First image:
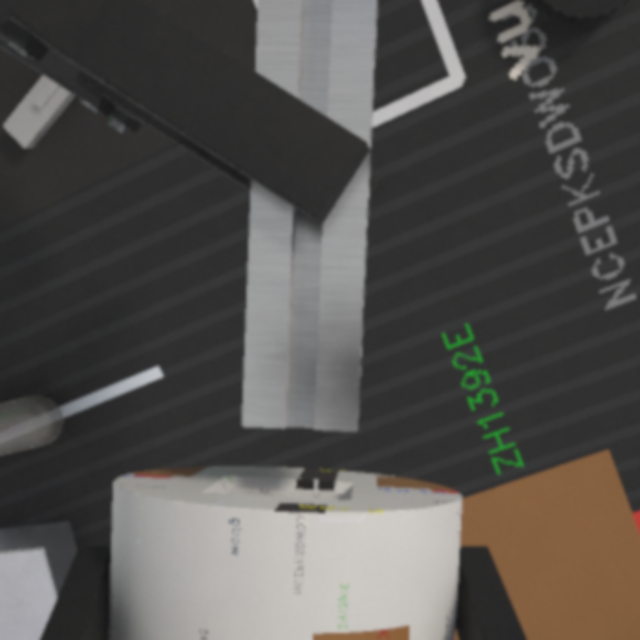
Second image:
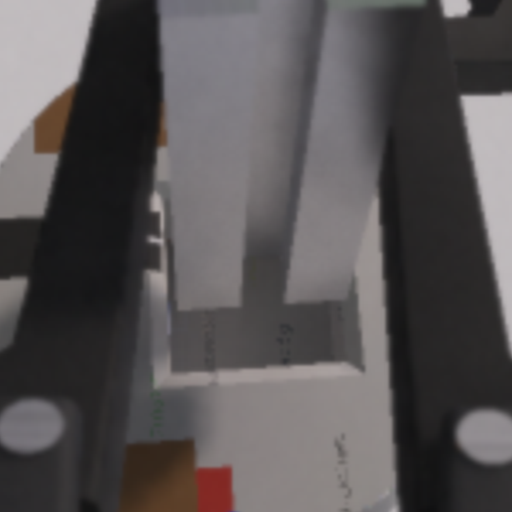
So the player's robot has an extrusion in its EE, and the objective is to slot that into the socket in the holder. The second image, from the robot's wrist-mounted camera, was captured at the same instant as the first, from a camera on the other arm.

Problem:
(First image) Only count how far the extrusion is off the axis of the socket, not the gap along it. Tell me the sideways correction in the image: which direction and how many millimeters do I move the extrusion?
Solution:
Left, 3.3 mm

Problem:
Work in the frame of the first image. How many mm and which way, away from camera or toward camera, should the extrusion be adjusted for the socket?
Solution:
0.7 mm away from the camera.

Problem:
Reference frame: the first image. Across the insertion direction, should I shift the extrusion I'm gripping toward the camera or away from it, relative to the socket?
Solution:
I should shift it away from the camera.

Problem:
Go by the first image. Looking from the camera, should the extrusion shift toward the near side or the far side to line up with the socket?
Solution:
Far side
